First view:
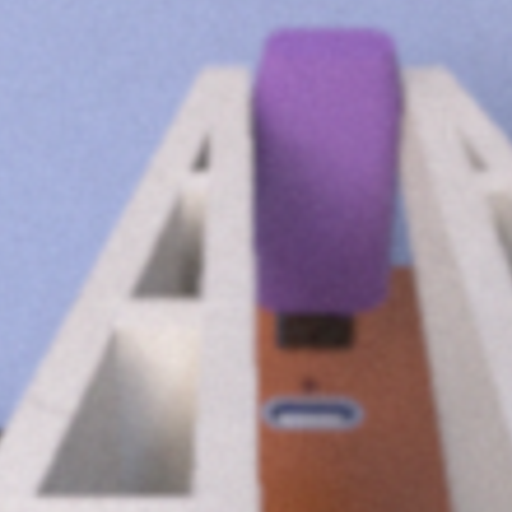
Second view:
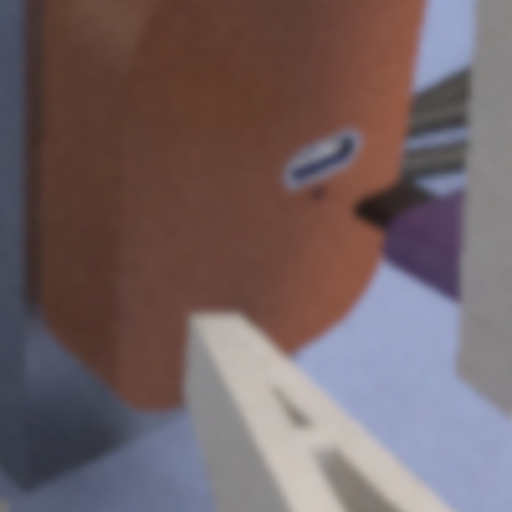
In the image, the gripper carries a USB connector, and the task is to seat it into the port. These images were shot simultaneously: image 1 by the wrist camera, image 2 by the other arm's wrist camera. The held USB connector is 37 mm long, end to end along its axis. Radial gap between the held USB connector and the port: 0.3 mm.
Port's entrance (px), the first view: [311, 413]
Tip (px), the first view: [314, 345]
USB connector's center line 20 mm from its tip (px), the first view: [322, 191]
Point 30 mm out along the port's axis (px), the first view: [320, 170]
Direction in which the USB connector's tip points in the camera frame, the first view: [-0.01, 0.81, 0.59]
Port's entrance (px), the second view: [322, 158]
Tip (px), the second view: [381, 197]
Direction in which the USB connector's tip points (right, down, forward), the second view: [-0.51, -0.47, 0.72]
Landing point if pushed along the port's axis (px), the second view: [322, 158]
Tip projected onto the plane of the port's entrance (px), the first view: [311, 413]

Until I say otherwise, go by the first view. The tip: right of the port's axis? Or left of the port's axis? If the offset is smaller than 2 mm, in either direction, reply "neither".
neither

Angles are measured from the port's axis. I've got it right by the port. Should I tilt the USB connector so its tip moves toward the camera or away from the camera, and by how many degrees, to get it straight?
Tip toward the camera, 6°

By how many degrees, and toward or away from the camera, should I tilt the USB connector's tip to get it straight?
6 degrees, toward the camera.

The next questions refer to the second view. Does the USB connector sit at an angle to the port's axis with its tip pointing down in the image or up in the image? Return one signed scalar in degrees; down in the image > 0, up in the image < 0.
4
